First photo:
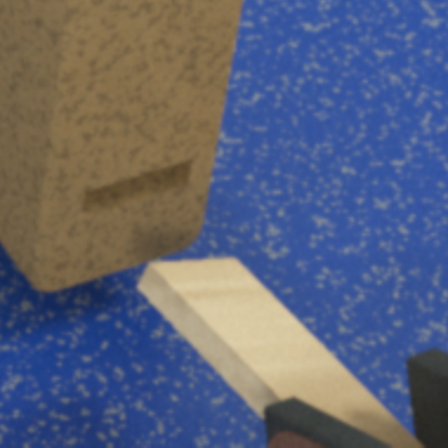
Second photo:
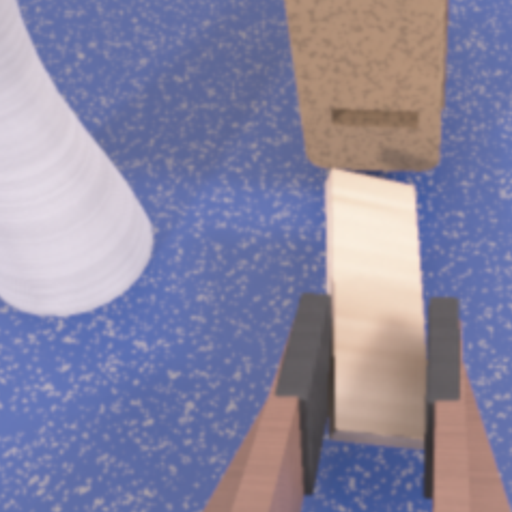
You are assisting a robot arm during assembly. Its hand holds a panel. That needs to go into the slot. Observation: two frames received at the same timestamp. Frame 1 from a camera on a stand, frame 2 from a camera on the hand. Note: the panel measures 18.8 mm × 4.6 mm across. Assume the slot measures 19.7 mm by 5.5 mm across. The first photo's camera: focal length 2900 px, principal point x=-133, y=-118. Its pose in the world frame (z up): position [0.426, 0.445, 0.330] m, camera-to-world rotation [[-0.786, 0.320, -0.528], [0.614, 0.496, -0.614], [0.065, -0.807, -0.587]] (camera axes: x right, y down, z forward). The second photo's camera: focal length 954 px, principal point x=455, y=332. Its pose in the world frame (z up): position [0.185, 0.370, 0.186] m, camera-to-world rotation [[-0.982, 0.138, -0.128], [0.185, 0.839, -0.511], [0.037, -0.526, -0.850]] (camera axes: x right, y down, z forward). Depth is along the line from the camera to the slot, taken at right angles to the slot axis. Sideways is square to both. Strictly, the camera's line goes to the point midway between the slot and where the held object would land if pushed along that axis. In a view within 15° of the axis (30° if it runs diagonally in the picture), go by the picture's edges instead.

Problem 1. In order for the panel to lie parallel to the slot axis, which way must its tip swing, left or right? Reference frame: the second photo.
right

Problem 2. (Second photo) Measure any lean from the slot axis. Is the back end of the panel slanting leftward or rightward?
It slants rightward.

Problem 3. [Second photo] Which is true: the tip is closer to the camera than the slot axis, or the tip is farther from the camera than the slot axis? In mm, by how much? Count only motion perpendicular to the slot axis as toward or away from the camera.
farther, 3.8 mm

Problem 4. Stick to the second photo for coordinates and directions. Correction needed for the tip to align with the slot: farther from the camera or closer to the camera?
closer

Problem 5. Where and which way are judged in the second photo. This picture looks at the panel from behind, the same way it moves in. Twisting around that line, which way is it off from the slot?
Clockwise.

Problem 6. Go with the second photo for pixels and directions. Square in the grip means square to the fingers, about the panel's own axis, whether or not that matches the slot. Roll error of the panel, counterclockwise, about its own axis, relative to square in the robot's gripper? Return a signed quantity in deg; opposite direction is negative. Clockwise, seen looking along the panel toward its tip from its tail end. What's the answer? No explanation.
-21
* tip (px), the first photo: x=185, y=271
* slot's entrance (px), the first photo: x=136, y=188
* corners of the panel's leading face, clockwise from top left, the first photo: x=148, y=262, x=234, y=257, x=221, y=281, x=136, y=286
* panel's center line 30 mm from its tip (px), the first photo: x=308, y=397
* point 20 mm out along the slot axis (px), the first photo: x=204, y=270
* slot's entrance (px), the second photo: x=374, y=118
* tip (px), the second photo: x=370, y=183
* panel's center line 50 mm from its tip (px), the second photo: x=378, y=381
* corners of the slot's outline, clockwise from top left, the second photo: x=330, y=108, x=418, y=111, x=418, y=128, x=332, y=125
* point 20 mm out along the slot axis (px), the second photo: x=369, y=186
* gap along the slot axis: 15.9 mm
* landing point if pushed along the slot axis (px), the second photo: x=374, y=130
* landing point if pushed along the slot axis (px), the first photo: x=132, y=206
